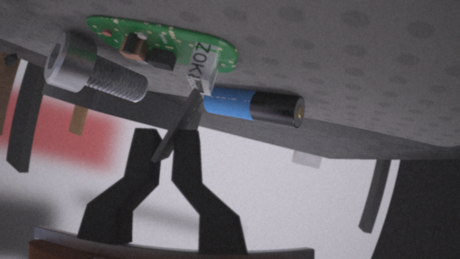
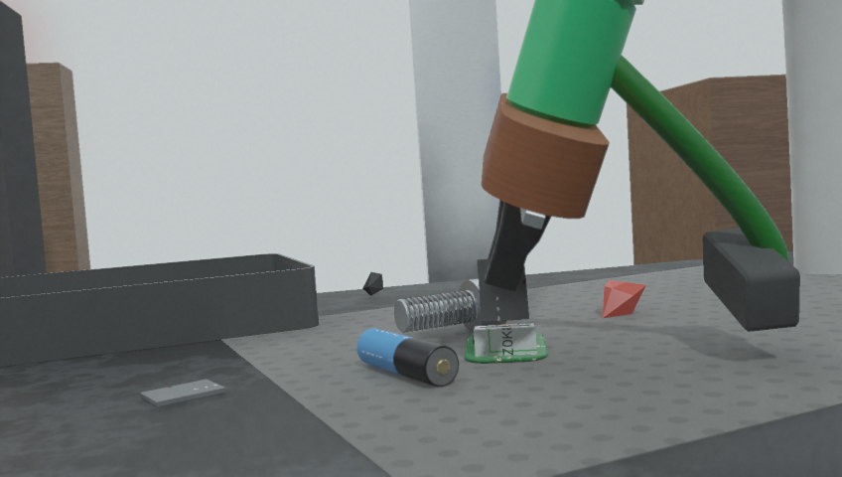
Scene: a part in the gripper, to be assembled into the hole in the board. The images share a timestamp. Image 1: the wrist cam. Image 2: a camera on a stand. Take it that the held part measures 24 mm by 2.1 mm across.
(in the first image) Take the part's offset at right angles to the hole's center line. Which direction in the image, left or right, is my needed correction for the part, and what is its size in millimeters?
Left, 0.7 mm
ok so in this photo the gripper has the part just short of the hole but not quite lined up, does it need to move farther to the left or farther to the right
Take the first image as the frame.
farther to the left
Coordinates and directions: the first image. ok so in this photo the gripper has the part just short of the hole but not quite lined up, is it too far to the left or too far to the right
too far to the right
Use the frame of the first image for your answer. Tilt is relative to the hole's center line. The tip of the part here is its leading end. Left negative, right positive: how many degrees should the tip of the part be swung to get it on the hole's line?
-16°
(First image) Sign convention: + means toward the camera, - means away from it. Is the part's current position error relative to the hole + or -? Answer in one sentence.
The error is +.
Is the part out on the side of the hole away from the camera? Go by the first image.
No
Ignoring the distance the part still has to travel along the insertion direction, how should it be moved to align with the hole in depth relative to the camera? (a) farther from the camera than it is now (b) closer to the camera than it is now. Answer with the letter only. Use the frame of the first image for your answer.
a
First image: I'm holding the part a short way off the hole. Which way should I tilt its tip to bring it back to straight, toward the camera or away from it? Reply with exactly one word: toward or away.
away
